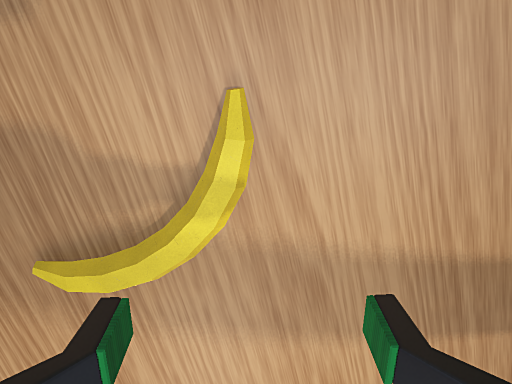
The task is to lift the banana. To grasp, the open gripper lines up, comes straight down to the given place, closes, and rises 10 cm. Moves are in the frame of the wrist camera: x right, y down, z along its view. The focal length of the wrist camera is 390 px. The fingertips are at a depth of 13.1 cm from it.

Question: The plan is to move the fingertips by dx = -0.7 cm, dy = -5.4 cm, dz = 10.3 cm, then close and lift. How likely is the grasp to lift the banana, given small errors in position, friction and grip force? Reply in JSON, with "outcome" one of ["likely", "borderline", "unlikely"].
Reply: {"outcome": "likely"}
